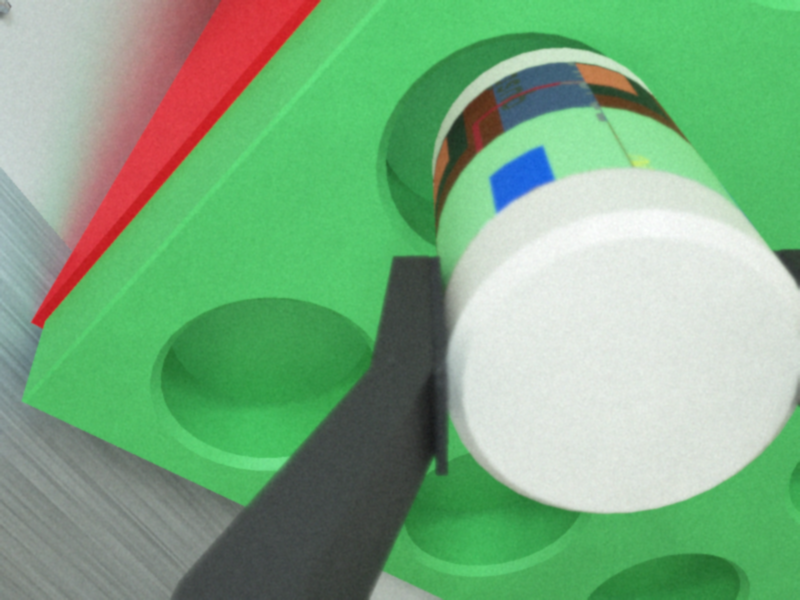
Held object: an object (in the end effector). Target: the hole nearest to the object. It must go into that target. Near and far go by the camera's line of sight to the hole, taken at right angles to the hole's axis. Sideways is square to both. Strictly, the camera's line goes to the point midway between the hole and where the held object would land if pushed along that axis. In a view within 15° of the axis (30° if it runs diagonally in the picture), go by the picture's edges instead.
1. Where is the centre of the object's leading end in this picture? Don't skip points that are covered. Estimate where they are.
(549, 162)
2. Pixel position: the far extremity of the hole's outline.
(553, 254)
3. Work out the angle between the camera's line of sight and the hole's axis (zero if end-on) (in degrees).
32
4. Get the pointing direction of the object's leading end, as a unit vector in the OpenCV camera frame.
[0.01, -0.49, 0.87]
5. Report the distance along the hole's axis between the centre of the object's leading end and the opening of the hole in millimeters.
5.1 mm
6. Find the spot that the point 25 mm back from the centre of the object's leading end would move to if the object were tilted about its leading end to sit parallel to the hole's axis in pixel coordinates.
(587, 242)
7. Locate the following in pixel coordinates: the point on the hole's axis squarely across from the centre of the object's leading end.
(518, 179)
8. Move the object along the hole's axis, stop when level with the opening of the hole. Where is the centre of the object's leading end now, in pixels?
(542, 148)
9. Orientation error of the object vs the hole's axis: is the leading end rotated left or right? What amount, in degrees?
2° right
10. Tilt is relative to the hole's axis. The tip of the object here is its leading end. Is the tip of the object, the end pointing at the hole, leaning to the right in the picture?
Yes
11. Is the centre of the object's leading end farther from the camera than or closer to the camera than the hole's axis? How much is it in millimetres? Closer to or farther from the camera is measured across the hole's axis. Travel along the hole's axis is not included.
0.5 mm closer
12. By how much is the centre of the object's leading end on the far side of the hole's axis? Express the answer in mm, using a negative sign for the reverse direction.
-0.5
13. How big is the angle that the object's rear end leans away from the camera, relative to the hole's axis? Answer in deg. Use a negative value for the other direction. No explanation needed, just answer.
-11
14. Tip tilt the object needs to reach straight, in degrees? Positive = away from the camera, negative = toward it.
-11°
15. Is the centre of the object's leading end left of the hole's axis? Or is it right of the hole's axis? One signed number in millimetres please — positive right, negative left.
6.0
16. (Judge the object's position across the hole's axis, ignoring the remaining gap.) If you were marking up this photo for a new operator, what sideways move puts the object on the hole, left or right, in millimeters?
Left, 6.0 mm
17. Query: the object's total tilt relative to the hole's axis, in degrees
11
